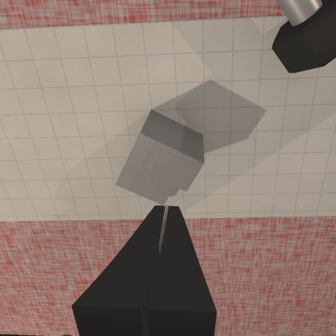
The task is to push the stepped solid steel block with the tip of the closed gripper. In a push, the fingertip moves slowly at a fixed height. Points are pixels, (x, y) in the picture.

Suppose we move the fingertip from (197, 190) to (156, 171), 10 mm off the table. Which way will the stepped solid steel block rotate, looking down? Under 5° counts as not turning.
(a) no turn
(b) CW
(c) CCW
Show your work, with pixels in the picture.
In the picture, it goes mostly left.
The center of mass is at (162, 155). Projected to the push's height, it's at (164, 149).
The push's line passes below the center of mass.
Pushing left, below the center of mass, turns it clockwise.
Answer: b
